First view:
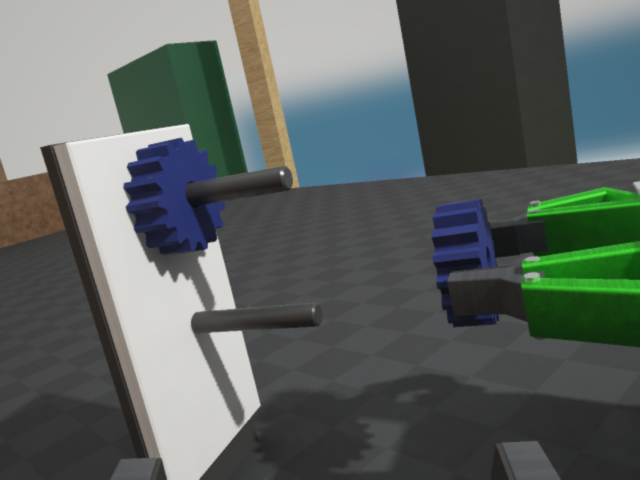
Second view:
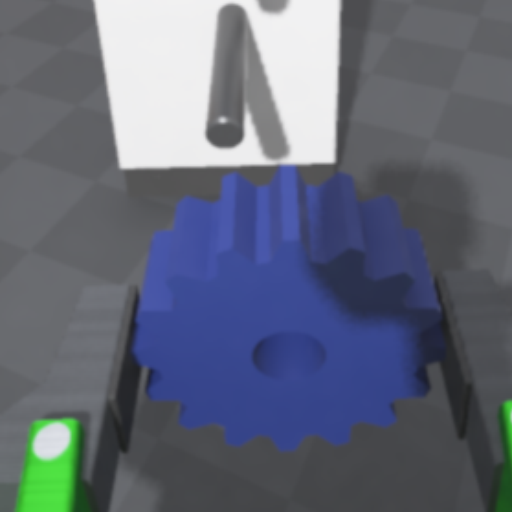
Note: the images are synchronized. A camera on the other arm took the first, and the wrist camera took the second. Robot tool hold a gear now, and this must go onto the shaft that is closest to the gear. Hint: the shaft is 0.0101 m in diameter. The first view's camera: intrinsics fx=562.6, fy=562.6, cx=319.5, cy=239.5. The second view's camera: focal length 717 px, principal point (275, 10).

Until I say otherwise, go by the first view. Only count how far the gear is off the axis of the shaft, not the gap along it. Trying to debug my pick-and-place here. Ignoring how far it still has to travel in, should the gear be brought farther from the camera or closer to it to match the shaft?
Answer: Closer
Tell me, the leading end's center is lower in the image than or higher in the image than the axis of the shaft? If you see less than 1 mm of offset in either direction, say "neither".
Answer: higher
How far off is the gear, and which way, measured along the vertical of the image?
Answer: 15.5 mm toward the top
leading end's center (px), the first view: (447, 265)
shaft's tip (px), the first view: (318, 314)
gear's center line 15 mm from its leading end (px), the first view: (485, 261)
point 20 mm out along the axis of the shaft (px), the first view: (363, 311)
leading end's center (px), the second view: (286, 274)
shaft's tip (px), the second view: (224, 135)
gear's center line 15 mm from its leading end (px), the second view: (288, 349)
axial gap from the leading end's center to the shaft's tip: 53.7 mm
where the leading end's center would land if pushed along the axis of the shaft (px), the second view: (278, 95)
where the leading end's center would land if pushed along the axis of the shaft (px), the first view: (323, 277)
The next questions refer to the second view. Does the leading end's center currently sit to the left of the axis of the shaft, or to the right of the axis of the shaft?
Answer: right
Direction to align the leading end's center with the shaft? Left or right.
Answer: left
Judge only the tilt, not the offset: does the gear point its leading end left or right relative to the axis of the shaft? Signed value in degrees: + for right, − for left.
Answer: 1
